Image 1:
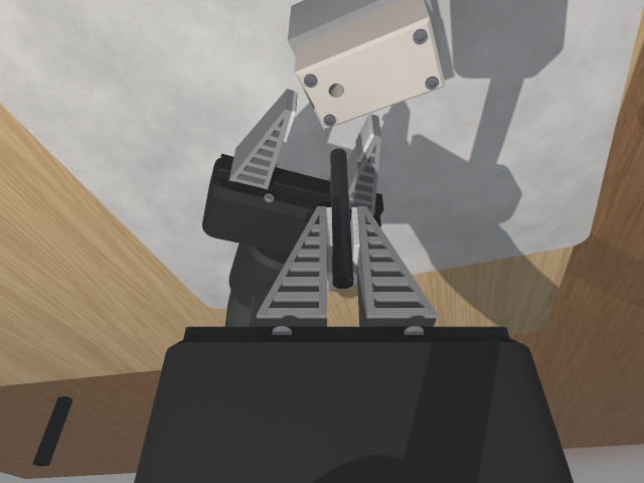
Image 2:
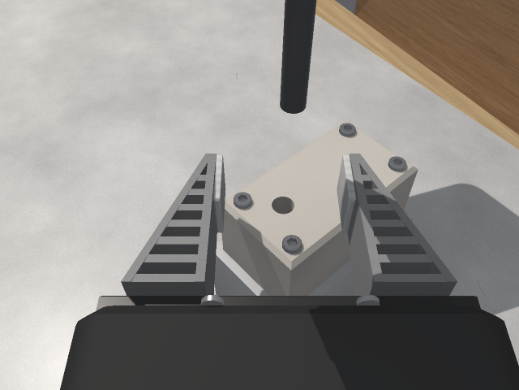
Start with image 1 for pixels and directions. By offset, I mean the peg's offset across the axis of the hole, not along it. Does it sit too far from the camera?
Yes.

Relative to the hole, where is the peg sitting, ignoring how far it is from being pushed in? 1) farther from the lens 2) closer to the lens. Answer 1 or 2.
1
